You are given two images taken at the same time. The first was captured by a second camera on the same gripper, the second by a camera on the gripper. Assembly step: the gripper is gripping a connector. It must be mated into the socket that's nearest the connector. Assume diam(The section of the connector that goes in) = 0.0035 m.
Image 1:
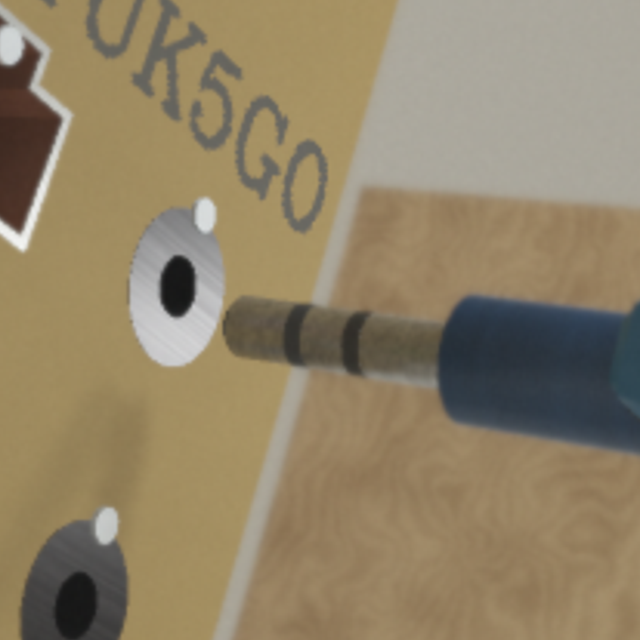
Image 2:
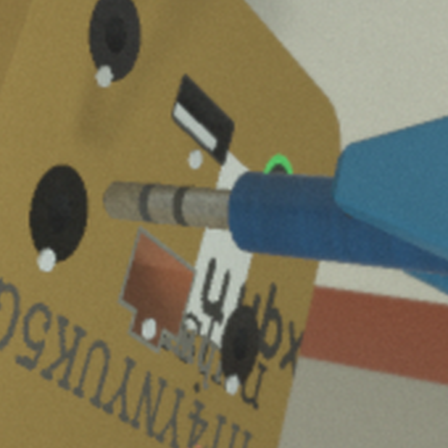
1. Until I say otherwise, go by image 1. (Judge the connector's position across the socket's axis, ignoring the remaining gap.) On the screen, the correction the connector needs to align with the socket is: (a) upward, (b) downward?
(a) upward

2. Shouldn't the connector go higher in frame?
Yes

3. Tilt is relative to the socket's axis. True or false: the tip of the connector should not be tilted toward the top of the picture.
True

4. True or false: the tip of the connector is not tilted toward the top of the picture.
False

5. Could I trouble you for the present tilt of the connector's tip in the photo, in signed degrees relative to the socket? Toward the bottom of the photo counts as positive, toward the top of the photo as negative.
-2°

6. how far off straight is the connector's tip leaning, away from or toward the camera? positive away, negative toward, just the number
-2°

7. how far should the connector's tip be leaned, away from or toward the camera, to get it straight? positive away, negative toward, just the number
+2°

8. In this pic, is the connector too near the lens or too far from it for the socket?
Too near

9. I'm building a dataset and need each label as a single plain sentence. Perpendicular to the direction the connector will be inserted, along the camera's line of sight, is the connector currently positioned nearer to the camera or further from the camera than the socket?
It is positioned nearer to the camera.

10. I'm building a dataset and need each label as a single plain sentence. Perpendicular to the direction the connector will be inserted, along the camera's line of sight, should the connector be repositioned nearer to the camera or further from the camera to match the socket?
It should be repositioned further from the camera.
